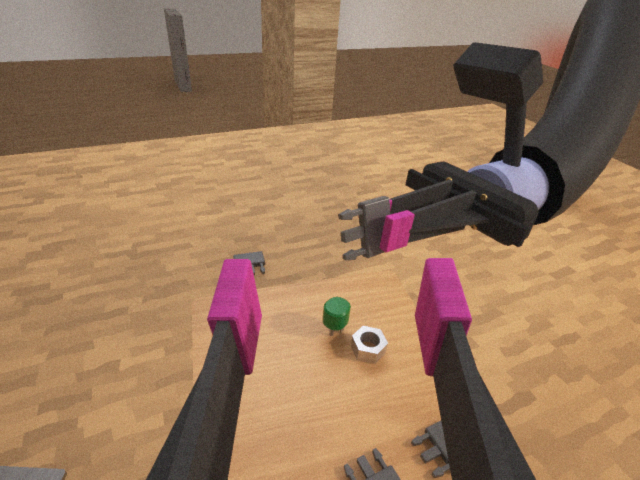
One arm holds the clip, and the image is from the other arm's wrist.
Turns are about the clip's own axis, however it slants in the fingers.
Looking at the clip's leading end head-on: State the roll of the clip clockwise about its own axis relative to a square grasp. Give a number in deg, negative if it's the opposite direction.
-18

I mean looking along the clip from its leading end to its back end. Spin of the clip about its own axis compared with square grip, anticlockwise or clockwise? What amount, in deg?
18 deg anticlockwise

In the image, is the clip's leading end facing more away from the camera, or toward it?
Toward

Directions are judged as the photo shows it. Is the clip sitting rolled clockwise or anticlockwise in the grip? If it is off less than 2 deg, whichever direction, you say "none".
Anticlockwise

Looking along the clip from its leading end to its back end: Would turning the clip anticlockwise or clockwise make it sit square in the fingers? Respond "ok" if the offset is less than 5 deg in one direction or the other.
Clockwise
